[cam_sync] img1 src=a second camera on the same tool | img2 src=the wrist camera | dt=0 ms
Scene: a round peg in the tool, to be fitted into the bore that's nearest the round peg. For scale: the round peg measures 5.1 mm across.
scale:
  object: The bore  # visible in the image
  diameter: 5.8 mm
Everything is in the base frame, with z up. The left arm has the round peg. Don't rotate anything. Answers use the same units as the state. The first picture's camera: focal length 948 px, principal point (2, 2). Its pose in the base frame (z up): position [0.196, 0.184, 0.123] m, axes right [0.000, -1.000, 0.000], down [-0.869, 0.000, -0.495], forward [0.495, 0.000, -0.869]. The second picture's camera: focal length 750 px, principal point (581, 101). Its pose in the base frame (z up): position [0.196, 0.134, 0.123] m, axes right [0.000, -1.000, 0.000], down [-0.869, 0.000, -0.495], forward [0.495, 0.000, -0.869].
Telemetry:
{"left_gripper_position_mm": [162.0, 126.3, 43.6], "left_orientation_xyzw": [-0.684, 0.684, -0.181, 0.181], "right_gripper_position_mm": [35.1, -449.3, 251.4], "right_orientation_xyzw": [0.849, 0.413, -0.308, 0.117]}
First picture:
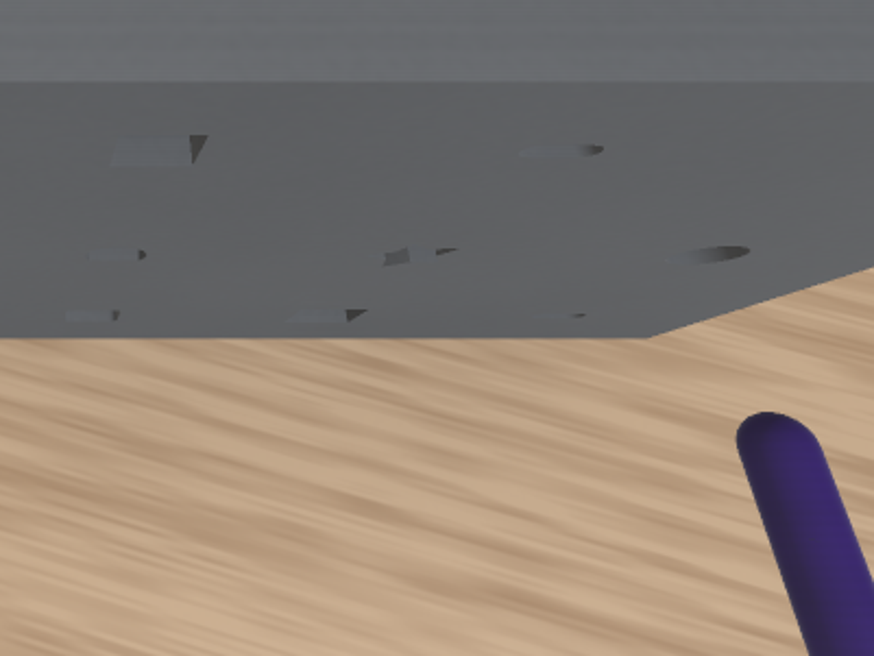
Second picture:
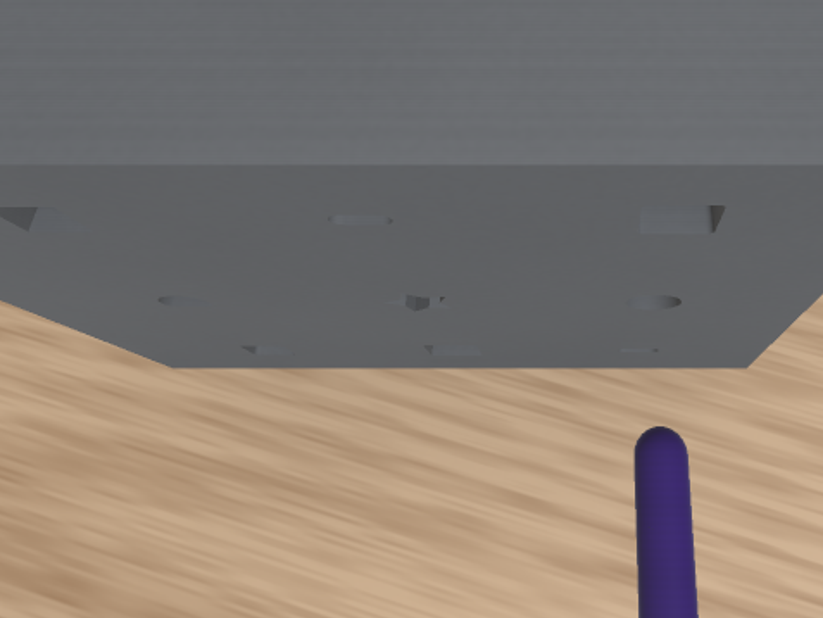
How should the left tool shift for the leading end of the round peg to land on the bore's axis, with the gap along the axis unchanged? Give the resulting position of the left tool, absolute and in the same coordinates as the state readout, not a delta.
[162.0, 126.3, 43.6]
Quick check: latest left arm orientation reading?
[-0.684, 0.684, -0.181, 0.181]
